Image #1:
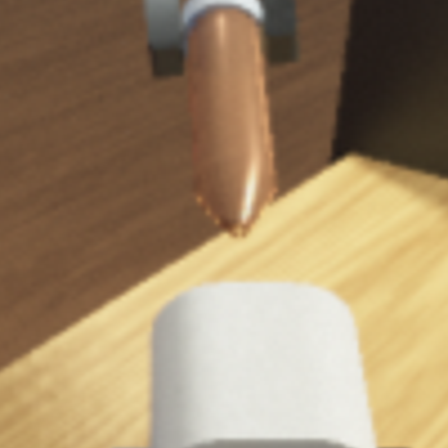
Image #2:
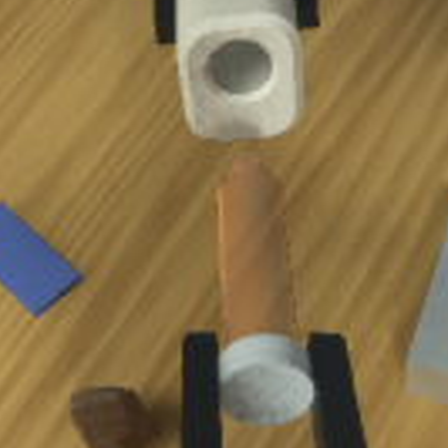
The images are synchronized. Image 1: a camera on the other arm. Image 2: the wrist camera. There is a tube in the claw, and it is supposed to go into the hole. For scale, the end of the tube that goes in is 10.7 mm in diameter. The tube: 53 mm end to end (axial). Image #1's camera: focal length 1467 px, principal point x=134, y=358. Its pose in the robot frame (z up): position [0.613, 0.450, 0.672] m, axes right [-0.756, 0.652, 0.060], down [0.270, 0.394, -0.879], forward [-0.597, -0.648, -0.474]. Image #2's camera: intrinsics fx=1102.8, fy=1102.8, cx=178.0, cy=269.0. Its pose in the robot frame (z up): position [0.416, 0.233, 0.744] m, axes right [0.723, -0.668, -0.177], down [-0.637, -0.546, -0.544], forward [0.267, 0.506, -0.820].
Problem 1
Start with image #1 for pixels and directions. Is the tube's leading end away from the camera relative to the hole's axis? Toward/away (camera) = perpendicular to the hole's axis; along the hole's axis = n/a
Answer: yes
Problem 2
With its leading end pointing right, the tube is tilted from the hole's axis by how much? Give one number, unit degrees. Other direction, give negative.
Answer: -0.2
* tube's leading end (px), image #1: x=238, y=231
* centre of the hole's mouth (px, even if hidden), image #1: x=249, y=346
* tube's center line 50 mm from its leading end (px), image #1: x=222, y=32
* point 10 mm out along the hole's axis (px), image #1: x=244, y=291
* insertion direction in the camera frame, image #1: [0.00, 0.67, -0.74]
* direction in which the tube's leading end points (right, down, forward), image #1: [0.00, 0.67, -0.74]
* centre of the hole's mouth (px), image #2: x=241, y=71
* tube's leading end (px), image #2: x=247, y=159
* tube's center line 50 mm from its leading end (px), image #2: x=264, y=378
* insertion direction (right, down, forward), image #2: [0.00, -0.68, 0.74]
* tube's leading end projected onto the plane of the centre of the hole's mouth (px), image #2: x=241, y=80
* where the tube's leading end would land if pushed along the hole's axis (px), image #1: x=249, y=359
